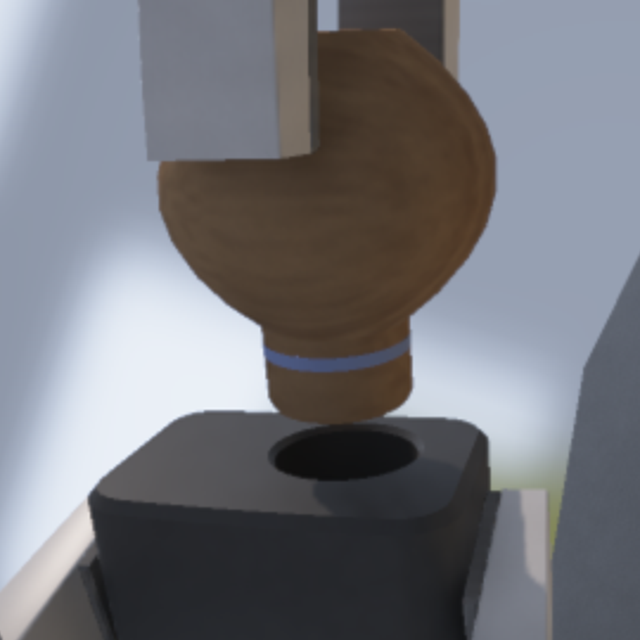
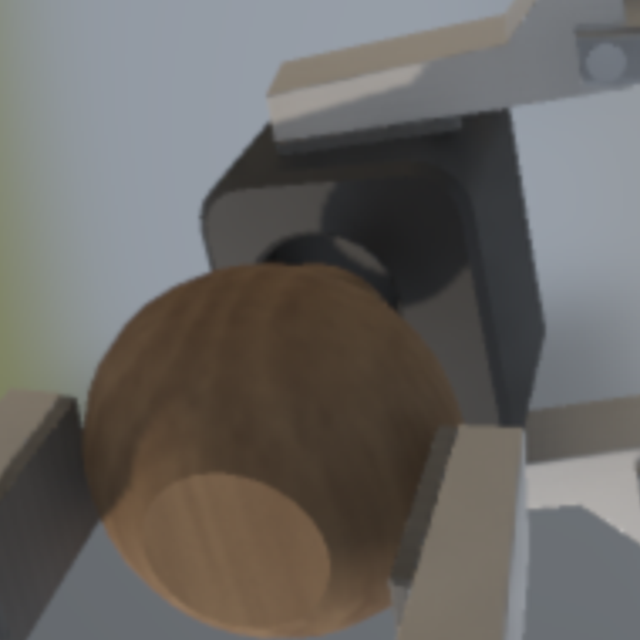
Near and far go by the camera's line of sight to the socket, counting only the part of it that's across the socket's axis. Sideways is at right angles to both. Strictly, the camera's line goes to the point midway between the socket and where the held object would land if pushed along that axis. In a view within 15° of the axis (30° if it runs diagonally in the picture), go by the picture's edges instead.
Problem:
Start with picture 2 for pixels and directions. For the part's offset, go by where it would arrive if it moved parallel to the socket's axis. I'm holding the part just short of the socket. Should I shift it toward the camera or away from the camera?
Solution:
I should shift it away from the camera.

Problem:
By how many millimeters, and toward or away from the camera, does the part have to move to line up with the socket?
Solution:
1.9 mm away from the camera.

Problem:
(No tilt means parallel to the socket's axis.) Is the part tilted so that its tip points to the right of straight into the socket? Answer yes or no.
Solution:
no

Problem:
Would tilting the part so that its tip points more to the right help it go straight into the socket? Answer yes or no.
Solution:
yes

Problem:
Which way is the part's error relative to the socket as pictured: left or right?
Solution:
Right

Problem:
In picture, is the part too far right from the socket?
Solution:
Yes

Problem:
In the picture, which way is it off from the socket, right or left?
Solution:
right

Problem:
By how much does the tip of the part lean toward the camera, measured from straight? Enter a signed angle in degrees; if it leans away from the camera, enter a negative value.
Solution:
-3°

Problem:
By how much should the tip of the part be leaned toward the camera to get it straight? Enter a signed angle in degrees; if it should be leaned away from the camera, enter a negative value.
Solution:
3°

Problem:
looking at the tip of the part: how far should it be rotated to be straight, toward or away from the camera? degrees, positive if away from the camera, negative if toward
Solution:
-3°
